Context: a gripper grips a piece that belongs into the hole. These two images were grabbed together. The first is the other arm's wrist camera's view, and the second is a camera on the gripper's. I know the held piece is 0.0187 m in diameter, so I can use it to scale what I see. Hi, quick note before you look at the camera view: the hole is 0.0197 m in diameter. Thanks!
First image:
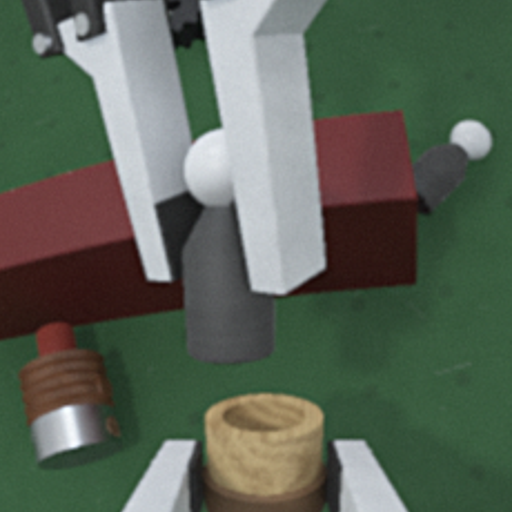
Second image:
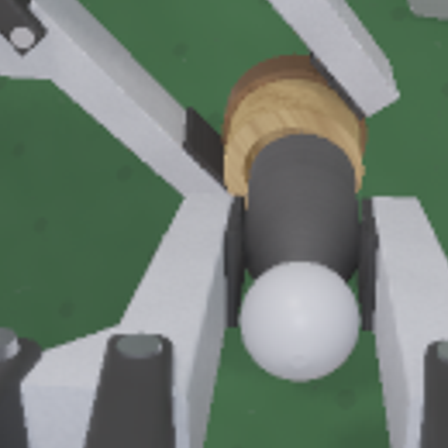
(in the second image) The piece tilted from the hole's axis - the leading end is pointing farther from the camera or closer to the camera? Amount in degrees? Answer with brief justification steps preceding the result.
Leading end at [302, 179]
30 mm back along its center line: [300, 283]
If it were straight, that would be at [300, 283]
The difference has a component of 0.0 px farther from the camera
At about 5.36 px/mm, that's 0.0 / 5.36 = 0.0 mm
Its back end leans asin(0.0 / 30) = 0° that way
Answer: 0°

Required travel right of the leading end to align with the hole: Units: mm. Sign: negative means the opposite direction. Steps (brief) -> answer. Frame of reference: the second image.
Leading end at [302, 179], hole at [293, 171]
Gap along the axis ≈ 17.3 mm
Pushed straight in, it lands at [303, 132]
Its miss has a component of 9.2 px right
Scale that way ≈ 5.16 px/mm
Offset = 9.2 / 5.16 = 1.8 mm
Answer: -1.8

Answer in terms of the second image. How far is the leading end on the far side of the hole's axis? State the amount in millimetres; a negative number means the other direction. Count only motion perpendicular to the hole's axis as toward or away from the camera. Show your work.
The second image: leading end at [302, 179], hole at [293, 171]
The first image: leading end at [231, 351], hole at [264, 415]
Let g be the gap along the axis, d the offset away from the second image's camera, and s the offset to the right in the second image
s ≈ 1.8 mm
In the second image it looks 1.2 mm out along the axis: 0.51 g + 0.86 d - 0.01 s = 1.2
In the first image it looks 13.7 mm out along the axis: 0.92 g + 0.3 d + 0.24 s = 13.7
Solving: g = 17.3 mm, d = -8.8 mm
Answer: -8.8

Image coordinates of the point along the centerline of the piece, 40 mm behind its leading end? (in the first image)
[226, 162]

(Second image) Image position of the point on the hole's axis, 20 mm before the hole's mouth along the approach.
[291, 228]

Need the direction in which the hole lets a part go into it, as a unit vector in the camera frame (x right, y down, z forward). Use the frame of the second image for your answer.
[0.02, -0.57, 0.82]

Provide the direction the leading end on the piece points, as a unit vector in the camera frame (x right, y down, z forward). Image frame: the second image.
[0.02, -0.57, 0.82]

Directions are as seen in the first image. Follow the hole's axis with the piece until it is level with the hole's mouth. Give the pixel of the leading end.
[233, 425]
